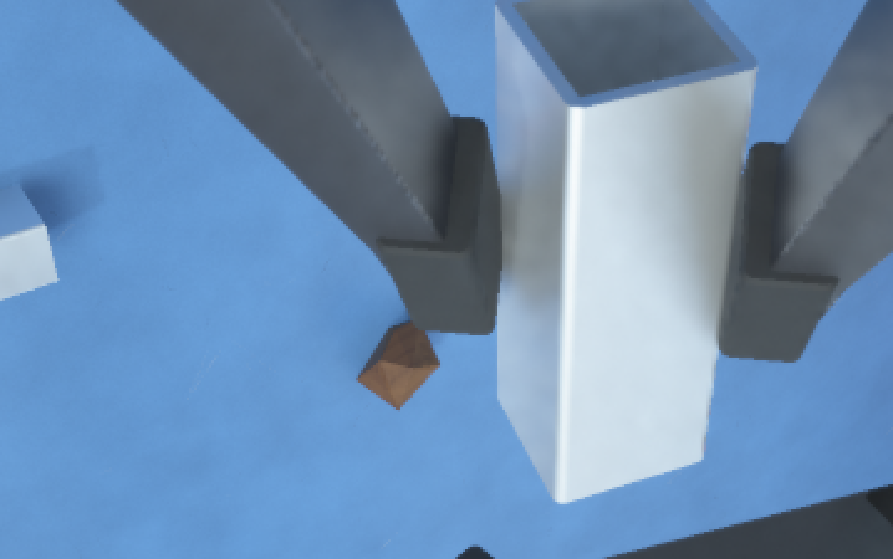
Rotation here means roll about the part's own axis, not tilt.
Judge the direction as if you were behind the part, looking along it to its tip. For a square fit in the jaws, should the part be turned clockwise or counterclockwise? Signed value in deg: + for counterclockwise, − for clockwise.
-29
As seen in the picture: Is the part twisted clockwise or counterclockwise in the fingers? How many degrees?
counterclockwise, 29 degrees
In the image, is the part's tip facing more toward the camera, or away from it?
away
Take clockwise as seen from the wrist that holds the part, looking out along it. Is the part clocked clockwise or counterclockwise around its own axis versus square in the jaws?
counterclockwise
